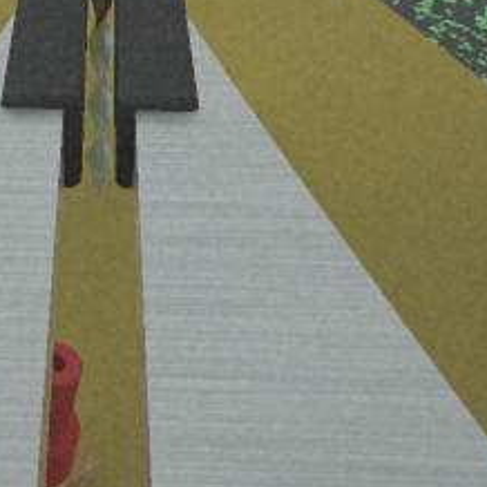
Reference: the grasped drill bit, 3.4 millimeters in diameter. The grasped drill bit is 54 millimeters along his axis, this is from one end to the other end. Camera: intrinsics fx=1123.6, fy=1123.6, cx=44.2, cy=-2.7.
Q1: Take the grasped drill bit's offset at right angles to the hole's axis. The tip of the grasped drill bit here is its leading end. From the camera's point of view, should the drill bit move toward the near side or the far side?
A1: Toward the far side.
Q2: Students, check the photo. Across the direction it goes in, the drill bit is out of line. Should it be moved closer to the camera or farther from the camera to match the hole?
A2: Farther
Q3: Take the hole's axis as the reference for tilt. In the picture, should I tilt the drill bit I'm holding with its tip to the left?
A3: Yes
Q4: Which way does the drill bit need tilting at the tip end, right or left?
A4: Left
